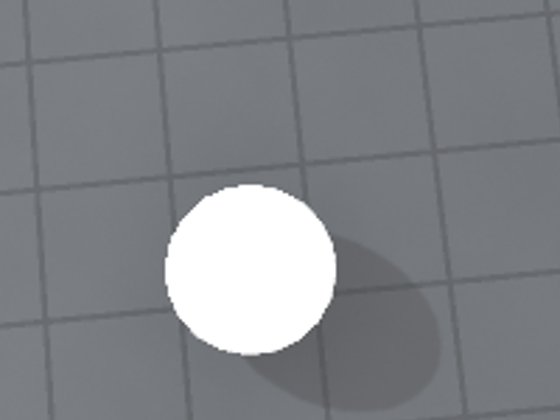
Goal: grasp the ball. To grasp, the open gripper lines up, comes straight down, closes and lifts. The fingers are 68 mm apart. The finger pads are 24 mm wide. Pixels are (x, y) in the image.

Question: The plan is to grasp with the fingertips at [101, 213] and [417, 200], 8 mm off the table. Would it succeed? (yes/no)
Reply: yes
